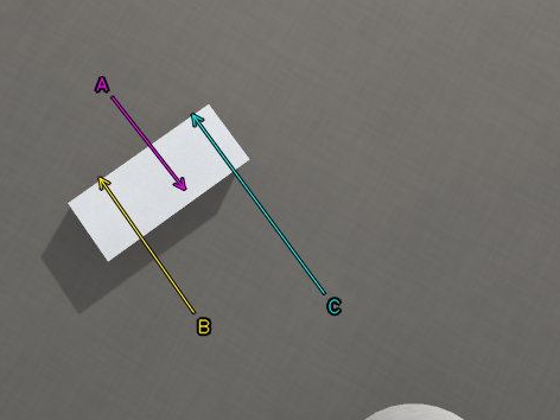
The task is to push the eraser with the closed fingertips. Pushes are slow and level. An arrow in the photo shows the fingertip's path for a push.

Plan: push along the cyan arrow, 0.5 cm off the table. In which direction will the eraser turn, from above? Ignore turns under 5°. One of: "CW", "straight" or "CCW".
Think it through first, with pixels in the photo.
The push goes from [324, 293] to [192, 115].
In the photo, it goes mostly up.
The center of mass is at [158, 182].
The push's line passes right of the center of mass.
Pushing up, right of the center of mass, turns it counterclockwise.
Answer: CCW
